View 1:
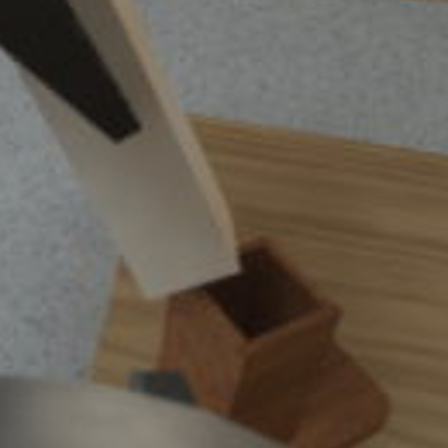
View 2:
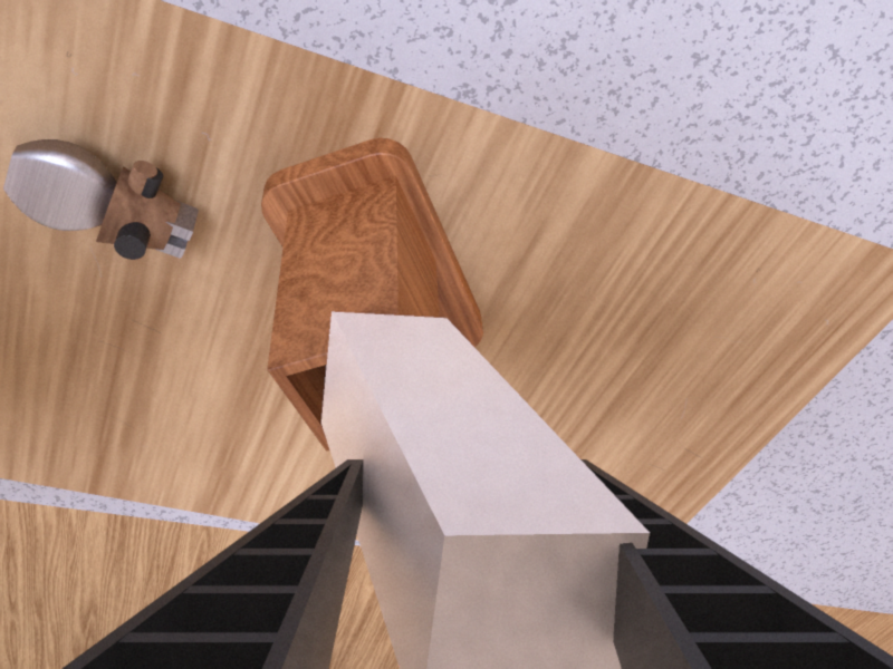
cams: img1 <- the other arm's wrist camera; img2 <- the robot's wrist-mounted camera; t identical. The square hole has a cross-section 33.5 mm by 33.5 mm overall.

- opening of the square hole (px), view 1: (256, 290)
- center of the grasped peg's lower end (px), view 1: (190, 255)
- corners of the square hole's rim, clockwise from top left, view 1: (189, 274), (263, 244), (325, 306), (247, 341)
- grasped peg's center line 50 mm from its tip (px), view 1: (131, 140)
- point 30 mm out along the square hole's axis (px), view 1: (273, 227)
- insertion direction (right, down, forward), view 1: [-0.03, 0.77, 0.63]
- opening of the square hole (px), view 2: (359, 396)
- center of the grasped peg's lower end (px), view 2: (384, 370)
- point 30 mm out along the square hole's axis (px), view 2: (357, 475)
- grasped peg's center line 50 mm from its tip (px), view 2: (424, 440)
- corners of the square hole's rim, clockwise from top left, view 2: (285, 376), (390, 346), (429, 415), (332, 441)
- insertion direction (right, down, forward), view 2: [-0.05, -0.70, 0.72]
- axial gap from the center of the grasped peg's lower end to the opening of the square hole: 11.4 mm
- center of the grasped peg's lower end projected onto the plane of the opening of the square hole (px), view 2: (384, 342)
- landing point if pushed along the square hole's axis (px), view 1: (185, 278)

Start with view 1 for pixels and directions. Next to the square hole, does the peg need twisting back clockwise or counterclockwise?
counterclockwise

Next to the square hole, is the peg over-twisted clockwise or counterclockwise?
clockwise

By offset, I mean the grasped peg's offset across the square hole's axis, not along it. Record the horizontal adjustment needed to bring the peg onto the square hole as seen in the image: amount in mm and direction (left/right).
24.4 mm right

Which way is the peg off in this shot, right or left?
It's off to the left.

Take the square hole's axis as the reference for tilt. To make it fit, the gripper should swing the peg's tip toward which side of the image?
Left

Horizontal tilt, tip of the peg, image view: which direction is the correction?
Left

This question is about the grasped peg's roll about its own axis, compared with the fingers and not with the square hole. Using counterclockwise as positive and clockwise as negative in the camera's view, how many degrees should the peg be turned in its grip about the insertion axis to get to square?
+7°

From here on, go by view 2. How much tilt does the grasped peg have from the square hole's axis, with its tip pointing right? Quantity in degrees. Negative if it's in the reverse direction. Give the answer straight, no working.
-10

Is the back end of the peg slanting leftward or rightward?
It slants rightward.
